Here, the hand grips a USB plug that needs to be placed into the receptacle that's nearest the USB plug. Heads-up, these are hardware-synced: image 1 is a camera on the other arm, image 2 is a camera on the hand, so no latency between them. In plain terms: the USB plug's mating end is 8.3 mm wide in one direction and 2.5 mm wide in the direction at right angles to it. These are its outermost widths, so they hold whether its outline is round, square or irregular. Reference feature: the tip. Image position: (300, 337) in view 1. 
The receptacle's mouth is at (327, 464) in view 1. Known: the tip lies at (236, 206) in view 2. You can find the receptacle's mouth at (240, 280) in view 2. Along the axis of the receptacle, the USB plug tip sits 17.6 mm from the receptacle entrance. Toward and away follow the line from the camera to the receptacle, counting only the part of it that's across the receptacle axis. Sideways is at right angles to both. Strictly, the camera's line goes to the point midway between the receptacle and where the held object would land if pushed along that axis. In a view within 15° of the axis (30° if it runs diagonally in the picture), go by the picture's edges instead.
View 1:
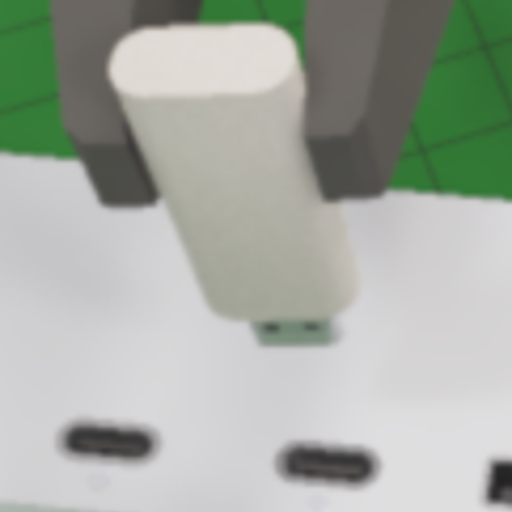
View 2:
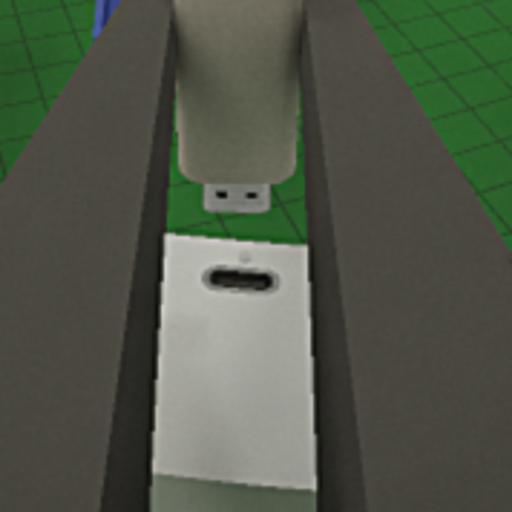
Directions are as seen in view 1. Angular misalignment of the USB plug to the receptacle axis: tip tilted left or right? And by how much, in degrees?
0°

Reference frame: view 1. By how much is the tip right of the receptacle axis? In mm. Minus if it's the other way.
1

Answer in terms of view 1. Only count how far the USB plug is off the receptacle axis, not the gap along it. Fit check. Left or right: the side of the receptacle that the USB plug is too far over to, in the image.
Right

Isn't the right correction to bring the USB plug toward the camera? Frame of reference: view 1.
Yes

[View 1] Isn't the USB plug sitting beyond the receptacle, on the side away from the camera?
Yes

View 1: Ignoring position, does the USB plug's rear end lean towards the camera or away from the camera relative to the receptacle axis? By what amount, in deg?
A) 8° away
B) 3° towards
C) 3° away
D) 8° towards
C
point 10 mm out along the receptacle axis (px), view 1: (309, 413)
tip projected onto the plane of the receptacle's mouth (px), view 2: (238, 299)
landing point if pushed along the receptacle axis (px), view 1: (332, 433)
